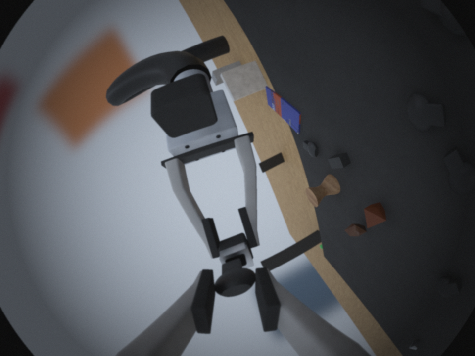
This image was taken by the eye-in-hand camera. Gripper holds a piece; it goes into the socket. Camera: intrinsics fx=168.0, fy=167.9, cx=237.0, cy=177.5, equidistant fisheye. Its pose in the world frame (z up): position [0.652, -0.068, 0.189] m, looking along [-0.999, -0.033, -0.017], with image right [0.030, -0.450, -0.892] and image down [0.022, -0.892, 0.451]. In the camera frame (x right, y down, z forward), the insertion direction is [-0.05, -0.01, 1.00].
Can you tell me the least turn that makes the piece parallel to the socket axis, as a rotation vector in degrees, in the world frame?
[0, -1, 2]
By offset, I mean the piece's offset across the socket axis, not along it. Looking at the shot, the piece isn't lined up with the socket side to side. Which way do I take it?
Right
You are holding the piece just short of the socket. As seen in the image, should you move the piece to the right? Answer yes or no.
Yes
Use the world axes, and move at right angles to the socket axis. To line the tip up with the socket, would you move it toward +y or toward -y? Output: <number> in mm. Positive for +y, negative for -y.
-0.3
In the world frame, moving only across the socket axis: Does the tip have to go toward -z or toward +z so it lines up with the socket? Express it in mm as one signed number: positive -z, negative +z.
3.7
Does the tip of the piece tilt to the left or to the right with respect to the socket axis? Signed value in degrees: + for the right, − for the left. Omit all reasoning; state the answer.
-2
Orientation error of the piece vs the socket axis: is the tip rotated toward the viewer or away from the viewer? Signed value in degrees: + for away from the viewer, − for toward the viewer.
-2
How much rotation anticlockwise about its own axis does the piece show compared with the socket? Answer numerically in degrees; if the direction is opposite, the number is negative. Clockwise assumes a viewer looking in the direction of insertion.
-1
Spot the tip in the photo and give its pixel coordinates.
(232, 265)
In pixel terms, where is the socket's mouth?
(236, 262)
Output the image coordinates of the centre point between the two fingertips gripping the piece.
(234, 282)
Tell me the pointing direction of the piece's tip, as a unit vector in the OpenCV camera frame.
[-0.08, -0.04, 1.00]
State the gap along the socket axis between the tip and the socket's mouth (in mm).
3.5
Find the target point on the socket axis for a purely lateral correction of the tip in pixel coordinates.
(237, 264)
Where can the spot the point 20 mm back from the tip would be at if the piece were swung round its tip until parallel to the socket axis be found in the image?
(233, 279)
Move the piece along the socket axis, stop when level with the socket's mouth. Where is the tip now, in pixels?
(232, 263)
